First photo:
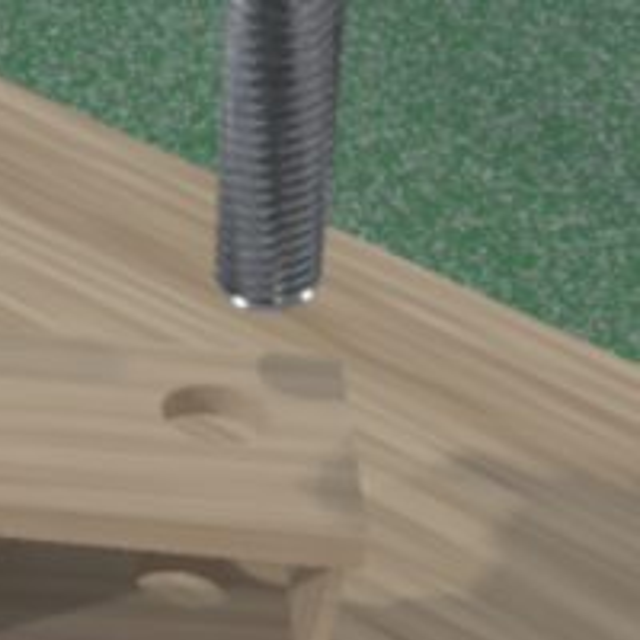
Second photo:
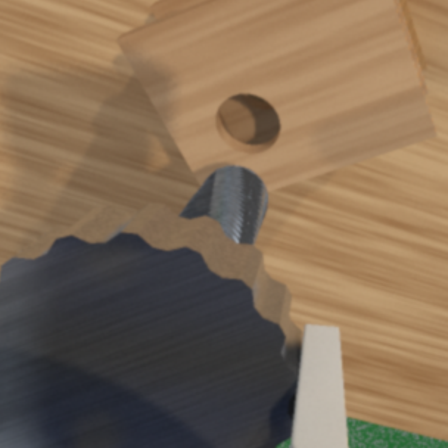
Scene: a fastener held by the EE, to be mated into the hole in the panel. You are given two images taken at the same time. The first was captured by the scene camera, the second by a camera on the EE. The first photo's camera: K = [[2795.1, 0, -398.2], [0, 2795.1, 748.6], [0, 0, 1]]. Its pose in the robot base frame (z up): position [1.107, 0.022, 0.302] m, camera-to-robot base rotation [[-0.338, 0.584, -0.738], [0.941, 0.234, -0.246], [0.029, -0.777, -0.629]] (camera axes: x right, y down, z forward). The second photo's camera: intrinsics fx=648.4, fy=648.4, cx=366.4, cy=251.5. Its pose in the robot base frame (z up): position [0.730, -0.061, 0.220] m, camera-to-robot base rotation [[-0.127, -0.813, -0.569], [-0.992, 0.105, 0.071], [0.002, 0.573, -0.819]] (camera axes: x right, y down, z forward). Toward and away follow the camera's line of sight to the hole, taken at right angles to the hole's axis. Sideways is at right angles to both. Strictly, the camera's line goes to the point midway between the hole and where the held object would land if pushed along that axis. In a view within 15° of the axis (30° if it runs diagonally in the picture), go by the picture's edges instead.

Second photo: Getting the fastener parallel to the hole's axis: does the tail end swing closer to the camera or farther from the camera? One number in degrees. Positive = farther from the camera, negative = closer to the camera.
15

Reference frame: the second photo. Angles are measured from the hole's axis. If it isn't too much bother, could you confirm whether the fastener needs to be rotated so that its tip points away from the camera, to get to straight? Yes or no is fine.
No

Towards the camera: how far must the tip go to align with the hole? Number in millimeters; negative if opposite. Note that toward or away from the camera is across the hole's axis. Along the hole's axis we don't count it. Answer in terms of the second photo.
12.8

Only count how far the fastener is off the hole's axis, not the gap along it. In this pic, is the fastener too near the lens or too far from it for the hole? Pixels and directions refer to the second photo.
Too far
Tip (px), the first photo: (267, 277)
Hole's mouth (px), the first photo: (216, 413)
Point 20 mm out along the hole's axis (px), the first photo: (235, 319)
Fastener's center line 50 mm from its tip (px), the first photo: (281, 56)
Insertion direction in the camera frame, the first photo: [-0.03, 0.78, 0.63]
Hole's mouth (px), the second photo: (248, 124)
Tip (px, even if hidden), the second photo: (236, 196)
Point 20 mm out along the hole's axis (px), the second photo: (237, 152)
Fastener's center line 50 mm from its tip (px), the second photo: (205, 252)
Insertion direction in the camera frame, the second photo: [0.00, -0.57, 0.82]
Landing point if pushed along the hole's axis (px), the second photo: (247, 161)
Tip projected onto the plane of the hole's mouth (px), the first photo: (245, 383)
